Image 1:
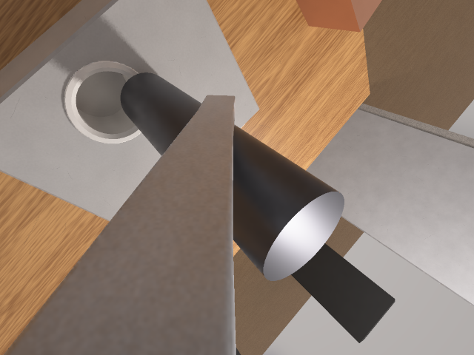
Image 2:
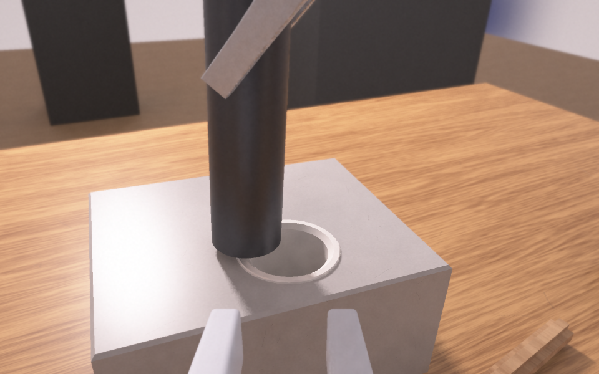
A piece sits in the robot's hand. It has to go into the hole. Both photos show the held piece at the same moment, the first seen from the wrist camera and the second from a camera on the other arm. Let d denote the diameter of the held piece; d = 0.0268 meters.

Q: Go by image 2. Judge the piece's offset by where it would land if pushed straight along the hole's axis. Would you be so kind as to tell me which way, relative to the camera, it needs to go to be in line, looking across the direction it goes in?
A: Toward the camera
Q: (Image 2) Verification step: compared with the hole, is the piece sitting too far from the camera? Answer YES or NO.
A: YES
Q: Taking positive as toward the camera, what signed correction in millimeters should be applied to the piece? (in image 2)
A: +3 mm
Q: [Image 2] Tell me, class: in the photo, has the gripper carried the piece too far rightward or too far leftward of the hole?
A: It has carried it too far leftward.
